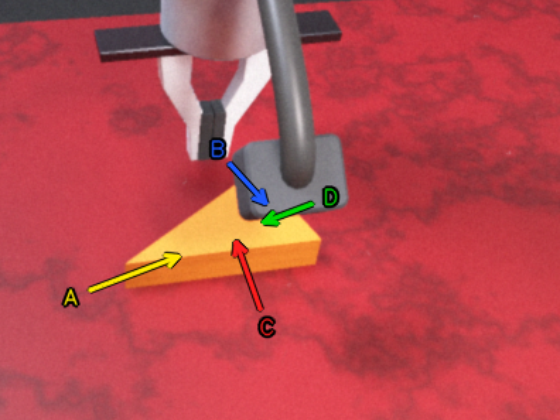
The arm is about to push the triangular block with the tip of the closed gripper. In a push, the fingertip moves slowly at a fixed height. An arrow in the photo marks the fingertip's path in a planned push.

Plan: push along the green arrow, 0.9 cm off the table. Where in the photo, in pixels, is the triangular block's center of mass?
(234, 234)

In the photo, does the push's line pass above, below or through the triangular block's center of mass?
Through it

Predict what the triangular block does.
It slides along with almost no turn.
